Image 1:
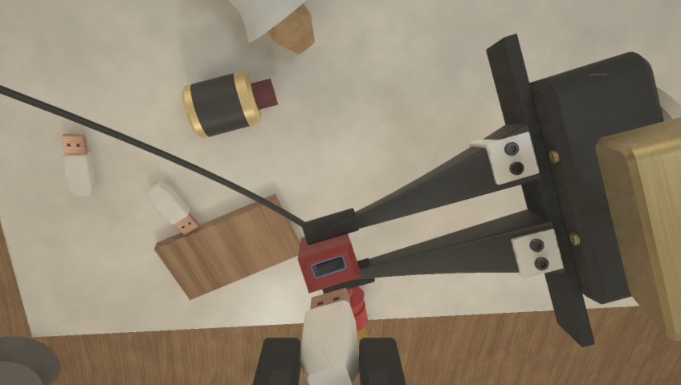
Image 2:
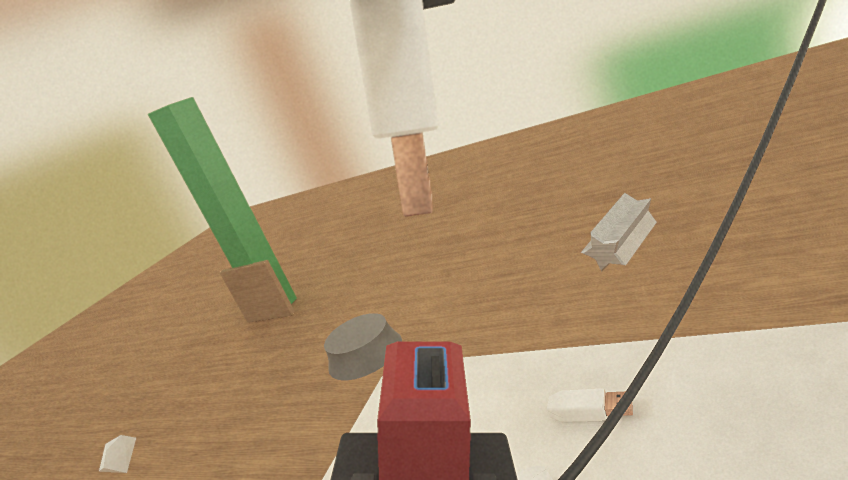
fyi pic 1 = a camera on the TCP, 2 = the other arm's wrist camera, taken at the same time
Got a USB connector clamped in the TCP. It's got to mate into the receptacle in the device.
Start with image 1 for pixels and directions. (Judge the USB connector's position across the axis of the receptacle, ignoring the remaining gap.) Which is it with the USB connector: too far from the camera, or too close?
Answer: Too far from the camera, 2 mm.
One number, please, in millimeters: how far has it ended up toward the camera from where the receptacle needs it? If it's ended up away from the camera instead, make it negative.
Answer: -2 mm
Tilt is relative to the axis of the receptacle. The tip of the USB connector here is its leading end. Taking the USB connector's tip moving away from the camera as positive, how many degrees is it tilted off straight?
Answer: -9°
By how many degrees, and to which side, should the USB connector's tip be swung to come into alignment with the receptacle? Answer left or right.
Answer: 3 degrees, left
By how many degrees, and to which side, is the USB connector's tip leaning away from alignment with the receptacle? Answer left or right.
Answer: 3 degrees, right
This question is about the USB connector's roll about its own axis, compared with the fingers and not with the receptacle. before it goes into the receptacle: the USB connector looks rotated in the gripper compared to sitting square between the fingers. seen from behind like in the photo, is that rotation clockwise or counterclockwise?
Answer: counterclockwise
